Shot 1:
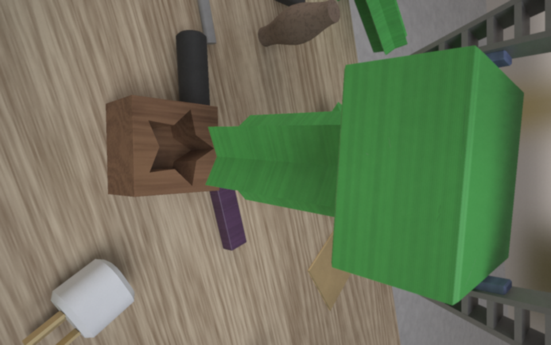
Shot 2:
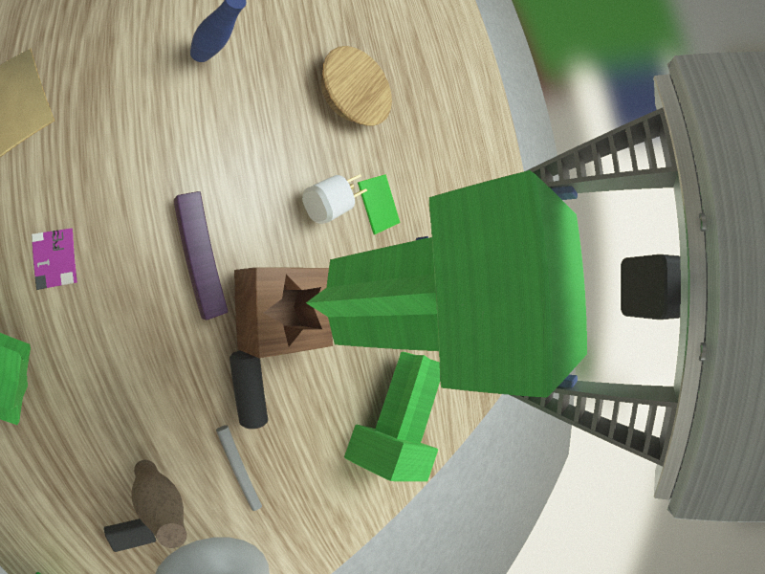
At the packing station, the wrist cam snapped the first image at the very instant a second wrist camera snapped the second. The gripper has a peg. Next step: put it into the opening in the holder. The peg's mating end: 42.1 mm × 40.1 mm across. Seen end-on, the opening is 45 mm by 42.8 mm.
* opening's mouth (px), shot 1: (180, 147)
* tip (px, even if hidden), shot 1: (235, 157)
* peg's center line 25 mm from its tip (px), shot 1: (272, 159)
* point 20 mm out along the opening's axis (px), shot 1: (200, 145)
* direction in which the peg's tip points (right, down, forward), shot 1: [-0.73, -0.08, 0.68]
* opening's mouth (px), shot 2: (297, 310)
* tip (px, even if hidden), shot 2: (341, 301)
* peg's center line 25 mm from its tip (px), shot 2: (376, 299)
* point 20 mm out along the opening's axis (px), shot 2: (315, 312)
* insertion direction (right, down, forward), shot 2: [-0.72, 0.00, 0.69]
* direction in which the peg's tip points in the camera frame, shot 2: [-0.72, 0.08, 0.69]
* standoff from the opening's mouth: 46 mm
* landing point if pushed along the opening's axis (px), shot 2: (293, 299)
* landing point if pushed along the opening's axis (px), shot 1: (183, 159)

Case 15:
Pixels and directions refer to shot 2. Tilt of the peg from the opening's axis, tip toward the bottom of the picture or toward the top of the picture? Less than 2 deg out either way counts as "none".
down

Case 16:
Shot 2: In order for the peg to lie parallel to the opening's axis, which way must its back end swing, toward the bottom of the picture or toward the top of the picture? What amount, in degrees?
5 deg down

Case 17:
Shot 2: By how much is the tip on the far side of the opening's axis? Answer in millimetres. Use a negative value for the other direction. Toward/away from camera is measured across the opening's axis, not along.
-3

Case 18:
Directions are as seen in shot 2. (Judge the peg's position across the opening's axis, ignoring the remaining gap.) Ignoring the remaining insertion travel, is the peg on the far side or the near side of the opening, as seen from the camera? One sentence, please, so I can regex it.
It is on the near side.

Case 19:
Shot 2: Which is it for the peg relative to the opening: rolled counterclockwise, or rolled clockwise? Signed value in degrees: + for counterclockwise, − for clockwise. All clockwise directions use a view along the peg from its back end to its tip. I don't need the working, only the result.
-1

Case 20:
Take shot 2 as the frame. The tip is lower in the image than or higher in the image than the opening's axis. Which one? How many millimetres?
7 mm higher

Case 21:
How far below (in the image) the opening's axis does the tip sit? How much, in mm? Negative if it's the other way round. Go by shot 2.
-7
